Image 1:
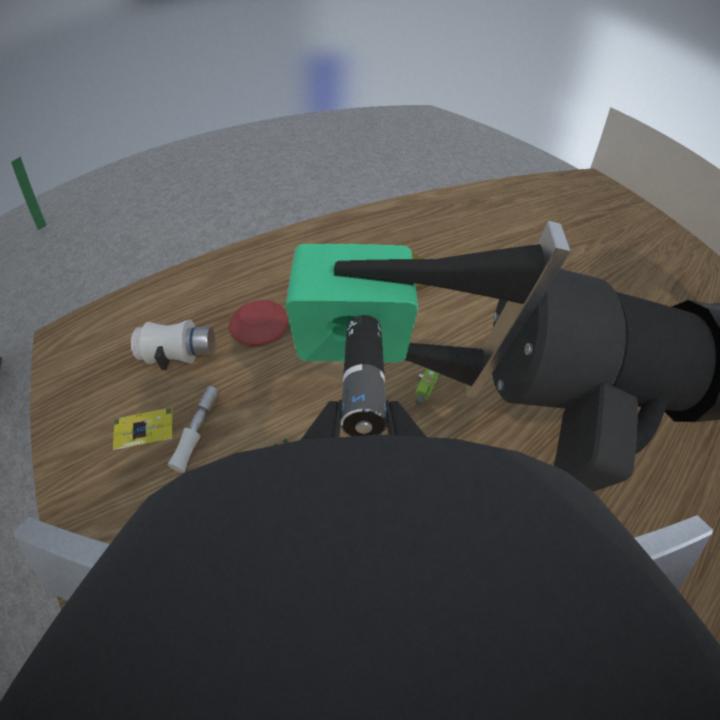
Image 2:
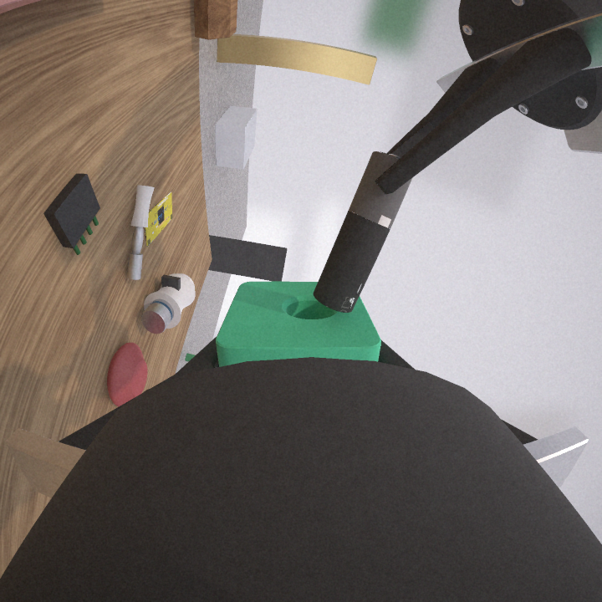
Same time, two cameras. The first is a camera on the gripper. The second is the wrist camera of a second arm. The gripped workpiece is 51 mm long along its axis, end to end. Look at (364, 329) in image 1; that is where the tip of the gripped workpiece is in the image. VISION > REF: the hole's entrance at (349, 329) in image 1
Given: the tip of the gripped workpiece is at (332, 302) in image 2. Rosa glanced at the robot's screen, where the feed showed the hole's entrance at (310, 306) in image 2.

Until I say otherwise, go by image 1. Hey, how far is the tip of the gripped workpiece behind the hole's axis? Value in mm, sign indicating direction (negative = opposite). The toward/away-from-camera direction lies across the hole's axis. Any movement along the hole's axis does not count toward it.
-7

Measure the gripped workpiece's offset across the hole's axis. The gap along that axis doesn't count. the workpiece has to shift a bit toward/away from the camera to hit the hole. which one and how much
away, 7 mm

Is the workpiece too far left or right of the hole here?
right

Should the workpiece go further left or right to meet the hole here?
left

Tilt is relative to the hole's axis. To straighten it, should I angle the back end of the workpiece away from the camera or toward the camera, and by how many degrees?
Away from the camera, 20 degrees

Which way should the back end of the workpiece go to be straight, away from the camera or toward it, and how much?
Away from the camera, 20 degrees.

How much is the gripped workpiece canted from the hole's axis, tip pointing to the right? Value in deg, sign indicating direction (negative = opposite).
1

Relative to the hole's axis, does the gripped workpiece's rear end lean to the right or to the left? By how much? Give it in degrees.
1 degree left
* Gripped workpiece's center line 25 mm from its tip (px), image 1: (363, 370)
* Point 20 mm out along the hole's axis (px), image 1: (348, 371)
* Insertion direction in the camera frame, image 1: [0.01, -0.86, 0.51]
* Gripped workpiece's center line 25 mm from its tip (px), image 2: (363, 233)
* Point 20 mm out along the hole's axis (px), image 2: (312, 251)
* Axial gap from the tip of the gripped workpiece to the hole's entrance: 4 mm
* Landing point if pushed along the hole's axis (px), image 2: (331, 313)
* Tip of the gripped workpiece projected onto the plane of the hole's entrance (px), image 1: (364, 320)
